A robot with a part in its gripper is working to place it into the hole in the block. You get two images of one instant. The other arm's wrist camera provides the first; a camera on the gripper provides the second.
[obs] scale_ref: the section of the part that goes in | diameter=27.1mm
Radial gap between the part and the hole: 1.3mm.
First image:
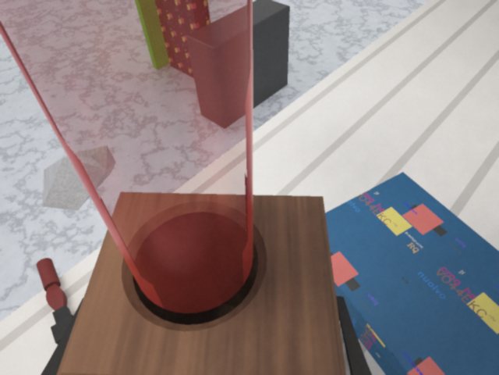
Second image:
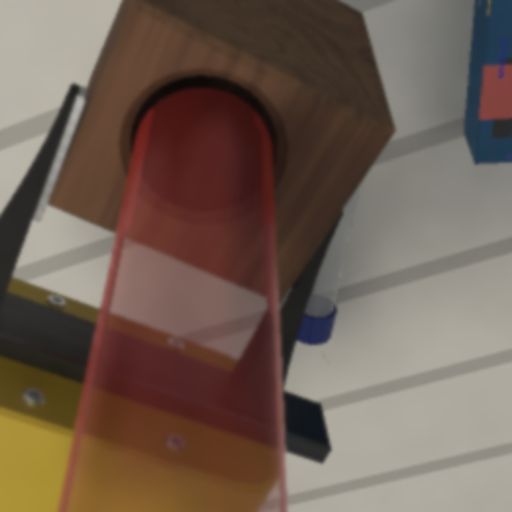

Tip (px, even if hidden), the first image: (194, 257)
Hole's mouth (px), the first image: (195, 257)
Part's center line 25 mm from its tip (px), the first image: (177, 187)
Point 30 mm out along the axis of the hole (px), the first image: (173, 169)
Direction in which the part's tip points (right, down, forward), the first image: [0.01, 0.65, 0.76]
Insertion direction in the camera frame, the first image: [0.01, 0.65, 0.76]
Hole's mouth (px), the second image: (203, 151)
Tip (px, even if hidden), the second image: (203, 151)
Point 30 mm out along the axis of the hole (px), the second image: (197, 231)
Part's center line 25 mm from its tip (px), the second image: (198, 216)
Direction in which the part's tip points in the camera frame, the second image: [0.01, -0.65, 0.76]
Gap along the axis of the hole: 0 mm
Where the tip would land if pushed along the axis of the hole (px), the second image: (203, 151)
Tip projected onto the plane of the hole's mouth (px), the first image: (195, 257)
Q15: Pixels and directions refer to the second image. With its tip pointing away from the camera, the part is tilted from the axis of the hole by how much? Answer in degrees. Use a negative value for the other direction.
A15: 0
